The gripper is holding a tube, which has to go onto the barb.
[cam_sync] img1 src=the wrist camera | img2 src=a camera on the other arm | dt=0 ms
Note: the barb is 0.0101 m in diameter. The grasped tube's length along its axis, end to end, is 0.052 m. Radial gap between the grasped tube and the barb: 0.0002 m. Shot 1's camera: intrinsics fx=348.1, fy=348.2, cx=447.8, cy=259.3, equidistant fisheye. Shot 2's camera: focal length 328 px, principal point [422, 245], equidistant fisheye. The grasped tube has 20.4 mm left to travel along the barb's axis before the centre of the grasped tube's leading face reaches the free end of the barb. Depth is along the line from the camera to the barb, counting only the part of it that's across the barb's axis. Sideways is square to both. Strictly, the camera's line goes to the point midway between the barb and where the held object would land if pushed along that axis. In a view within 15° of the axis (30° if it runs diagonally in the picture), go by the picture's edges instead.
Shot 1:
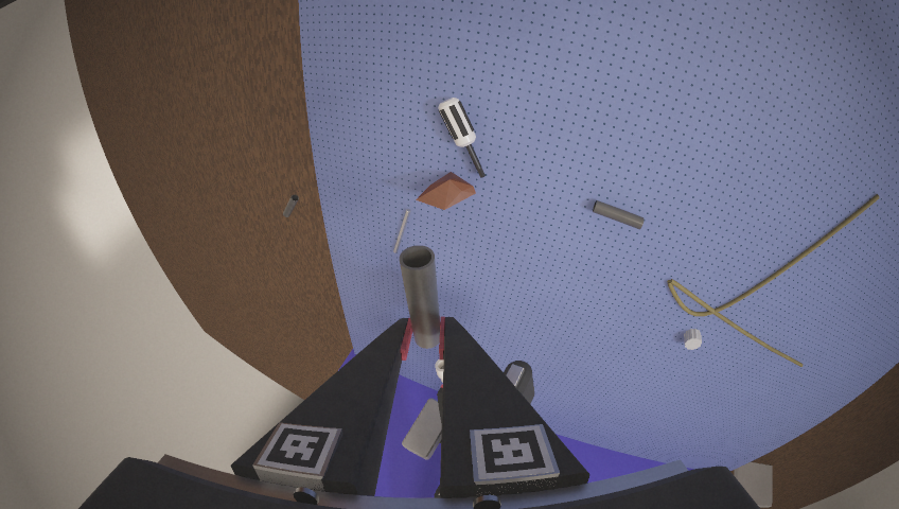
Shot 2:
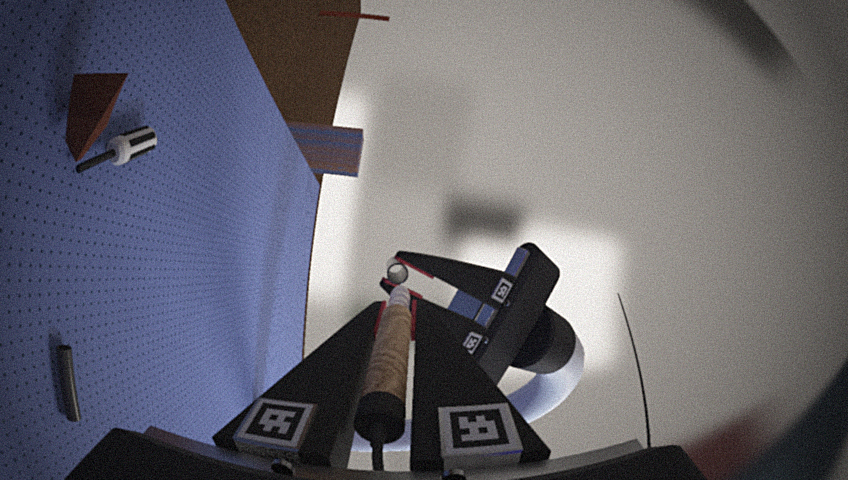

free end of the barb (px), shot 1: [442, 364]
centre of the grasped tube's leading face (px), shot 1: [427, 337]
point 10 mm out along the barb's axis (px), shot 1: [437, 355]
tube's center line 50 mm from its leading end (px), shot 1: [417, 261]
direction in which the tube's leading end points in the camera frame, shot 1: [0.03, 0.72, 0.70]
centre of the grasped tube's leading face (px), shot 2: [397, 273]
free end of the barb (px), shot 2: [400, 292]
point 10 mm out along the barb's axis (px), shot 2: [401, 285]
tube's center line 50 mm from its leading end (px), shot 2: [394, 265]
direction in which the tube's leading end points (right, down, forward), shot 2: [0.12, 0.03, -0.99]
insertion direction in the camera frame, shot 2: [0.00, 0.22, -0.97]
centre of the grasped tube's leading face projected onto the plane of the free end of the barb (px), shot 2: [395, 286]
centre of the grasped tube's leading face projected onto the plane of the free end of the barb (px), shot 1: [439, 357]
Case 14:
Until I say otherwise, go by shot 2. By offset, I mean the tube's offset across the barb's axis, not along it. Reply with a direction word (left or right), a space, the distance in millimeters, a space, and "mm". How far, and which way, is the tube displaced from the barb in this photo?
left 4 mm
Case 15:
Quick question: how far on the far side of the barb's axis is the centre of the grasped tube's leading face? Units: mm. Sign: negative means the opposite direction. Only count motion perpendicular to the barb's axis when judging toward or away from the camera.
-3
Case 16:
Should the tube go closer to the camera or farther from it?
Farther
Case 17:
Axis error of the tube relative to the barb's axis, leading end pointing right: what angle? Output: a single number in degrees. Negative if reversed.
4
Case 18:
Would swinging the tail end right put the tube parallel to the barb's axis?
yes
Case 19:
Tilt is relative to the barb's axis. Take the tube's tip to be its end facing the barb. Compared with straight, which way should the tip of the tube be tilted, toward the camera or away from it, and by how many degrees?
Away from the camera, 12°
